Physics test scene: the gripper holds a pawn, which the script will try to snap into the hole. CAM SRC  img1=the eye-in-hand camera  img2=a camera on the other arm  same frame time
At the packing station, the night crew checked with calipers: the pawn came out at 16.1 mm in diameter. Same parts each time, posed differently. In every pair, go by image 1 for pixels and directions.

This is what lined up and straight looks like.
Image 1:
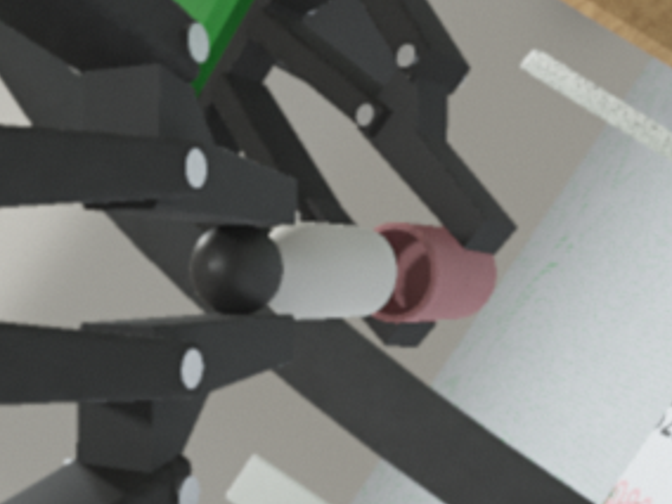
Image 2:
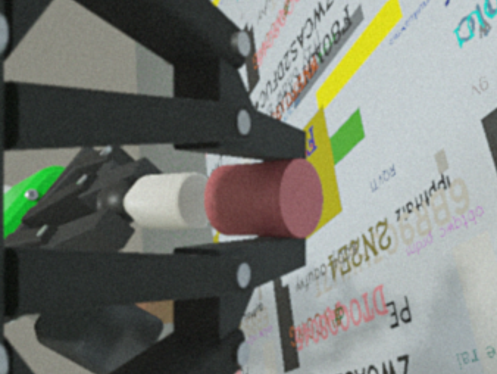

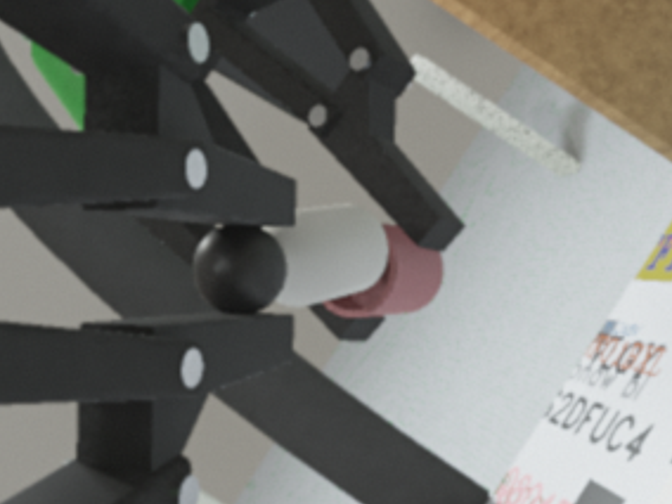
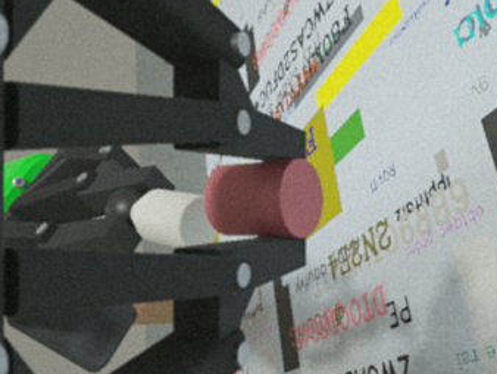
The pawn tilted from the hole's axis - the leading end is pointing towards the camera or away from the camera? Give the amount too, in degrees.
2.5° towards
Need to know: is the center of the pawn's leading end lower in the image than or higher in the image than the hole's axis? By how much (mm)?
3.9 mm higher
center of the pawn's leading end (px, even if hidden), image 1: [349, 247]
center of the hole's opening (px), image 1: [351, 268]
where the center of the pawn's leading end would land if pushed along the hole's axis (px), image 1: [377, 249]
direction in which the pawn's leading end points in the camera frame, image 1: [0.60, -0.11, 0.79]
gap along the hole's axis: 11.8 mm

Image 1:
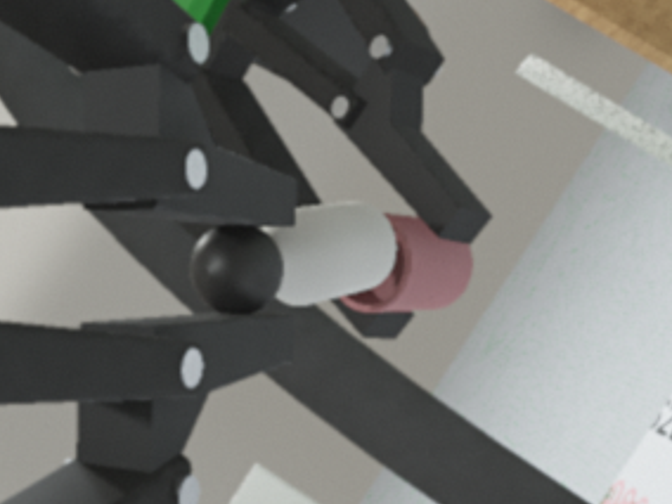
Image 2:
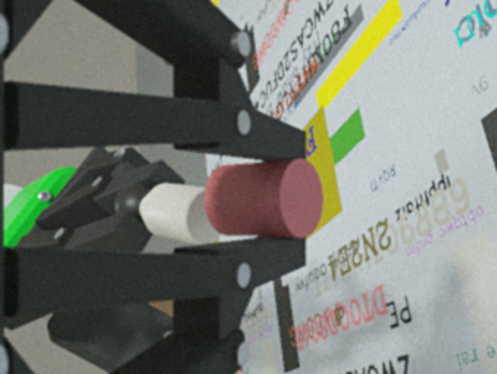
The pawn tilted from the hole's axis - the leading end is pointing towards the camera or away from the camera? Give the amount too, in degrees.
0.4° away
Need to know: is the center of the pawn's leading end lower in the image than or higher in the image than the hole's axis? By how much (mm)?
3.0 mm higher
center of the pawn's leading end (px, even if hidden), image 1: [358, 244]
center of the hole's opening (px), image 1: [366, 261]
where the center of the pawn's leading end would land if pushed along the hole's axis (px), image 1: [382, 246]
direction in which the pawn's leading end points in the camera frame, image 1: [0.66, -0.12, 0.74]
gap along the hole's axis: 7.9 mm

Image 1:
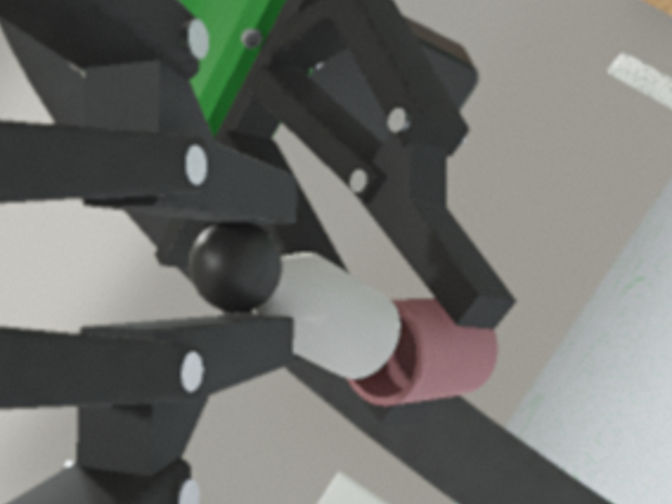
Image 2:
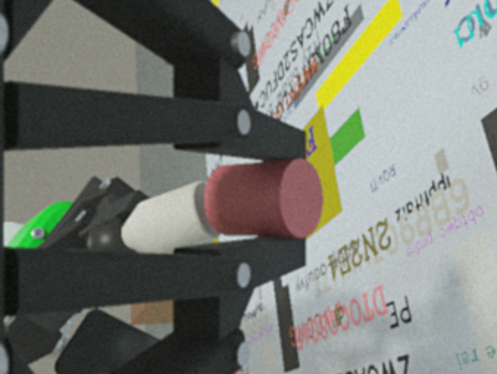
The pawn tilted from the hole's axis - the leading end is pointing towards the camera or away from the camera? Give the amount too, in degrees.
3.0° away
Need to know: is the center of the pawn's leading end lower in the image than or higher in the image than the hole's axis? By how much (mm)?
3.2 mm higher
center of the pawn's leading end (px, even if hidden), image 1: [362, 335]
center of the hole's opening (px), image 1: [379, 352]
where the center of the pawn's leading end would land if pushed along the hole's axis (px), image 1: [379, 334]
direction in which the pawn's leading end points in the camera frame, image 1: [0.68, 0.38, 0.63]
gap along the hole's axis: 4.6 mm

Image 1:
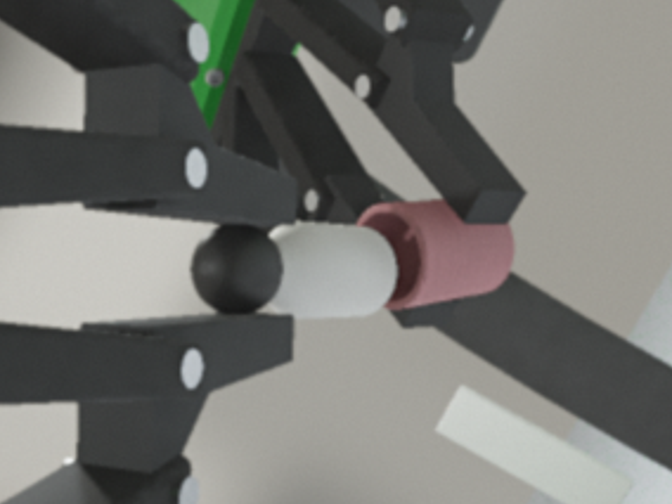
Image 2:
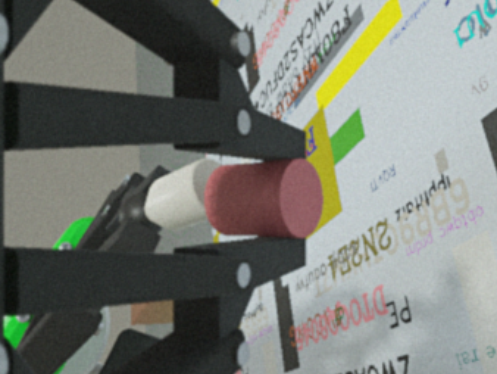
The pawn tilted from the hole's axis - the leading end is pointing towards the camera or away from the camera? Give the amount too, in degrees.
13.3° away
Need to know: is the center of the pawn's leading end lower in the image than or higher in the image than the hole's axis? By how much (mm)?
1.9 mm lower
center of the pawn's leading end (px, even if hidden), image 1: [359, 271]
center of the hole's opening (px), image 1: [386, 256]
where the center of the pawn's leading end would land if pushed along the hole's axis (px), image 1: [374, 269]
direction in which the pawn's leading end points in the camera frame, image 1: [0.67, 0.02, 0.75]
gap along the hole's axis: 3.8 mm

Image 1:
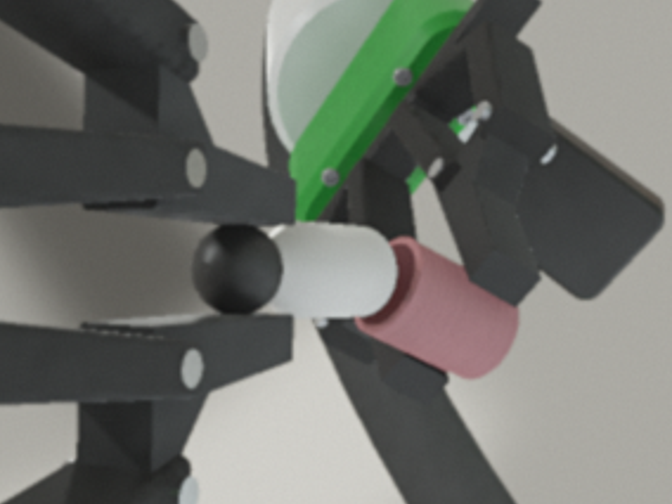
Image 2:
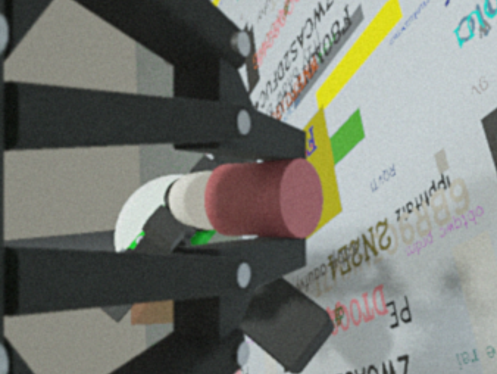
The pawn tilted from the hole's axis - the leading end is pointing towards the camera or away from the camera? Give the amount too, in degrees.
29.9° away
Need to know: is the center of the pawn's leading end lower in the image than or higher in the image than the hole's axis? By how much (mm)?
0.1 mm lower
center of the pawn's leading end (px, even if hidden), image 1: [359, 271]
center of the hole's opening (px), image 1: [385, 284]
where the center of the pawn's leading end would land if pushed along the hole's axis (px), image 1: [385, 284]
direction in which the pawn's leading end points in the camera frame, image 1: [0.67, 0.02, 0.75]
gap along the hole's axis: 6.0 mm
